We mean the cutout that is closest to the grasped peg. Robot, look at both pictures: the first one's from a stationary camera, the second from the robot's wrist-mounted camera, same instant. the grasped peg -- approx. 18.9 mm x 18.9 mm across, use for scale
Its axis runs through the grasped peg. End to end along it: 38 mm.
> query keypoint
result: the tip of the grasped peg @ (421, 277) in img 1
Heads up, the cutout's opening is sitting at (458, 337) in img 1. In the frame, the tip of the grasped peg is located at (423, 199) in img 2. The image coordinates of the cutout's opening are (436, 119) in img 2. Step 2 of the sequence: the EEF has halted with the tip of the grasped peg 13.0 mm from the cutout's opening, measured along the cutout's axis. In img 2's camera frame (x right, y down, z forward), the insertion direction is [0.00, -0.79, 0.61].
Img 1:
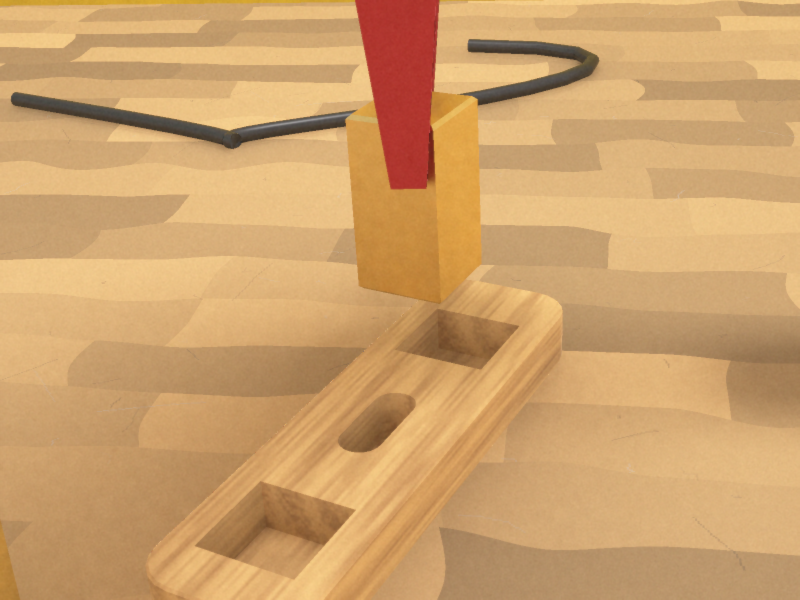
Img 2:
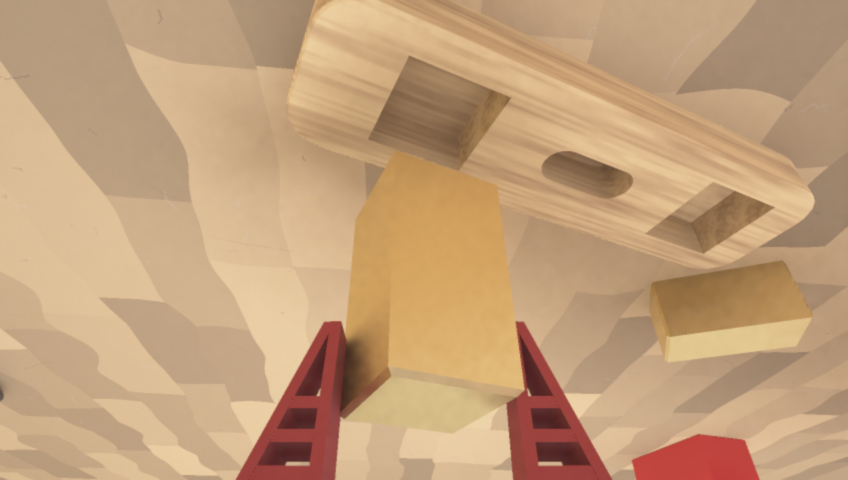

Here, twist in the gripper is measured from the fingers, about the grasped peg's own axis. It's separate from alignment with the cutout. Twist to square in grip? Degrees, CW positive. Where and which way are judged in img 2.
-25.5°

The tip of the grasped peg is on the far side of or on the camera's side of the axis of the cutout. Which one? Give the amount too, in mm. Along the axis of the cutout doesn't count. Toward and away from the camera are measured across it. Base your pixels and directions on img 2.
far side, 7 mm

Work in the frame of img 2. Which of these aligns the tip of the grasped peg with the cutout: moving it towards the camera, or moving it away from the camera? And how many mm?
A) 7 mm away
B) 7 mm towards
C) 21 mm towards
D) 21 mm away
B

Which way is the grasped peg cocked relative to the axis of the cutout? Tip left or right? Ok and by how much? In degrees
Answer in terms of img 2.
left, 0.4°

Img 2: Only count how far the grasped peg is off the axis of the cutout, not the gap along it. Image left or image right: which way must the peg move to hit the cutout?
Image right

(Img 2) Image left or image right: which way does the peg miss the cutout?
Image left

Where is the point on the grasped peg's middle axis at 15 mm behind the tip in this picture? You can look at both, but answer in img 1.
(417, 211)

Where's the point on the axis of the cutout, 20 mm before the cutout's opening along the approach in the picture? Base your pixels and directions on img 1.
(455, 252)

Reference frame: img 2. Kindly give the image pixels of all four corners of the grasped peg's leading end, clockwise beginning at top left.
(398, 151), (490, 183), (444, 238), (361, 214)

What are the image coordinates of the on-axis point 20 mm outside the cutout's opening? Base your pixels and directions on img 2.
(439, 200)

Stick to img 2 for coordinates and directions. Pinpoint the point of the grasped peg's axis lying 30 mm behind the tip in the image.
(425, 356)

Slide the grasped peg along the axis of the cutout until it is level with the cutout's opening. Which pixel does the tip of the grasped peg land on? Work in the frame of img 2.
(423, 149)

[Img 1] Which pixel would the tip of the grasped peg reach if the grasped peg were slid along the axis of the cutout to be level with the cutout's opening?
(423, 332)
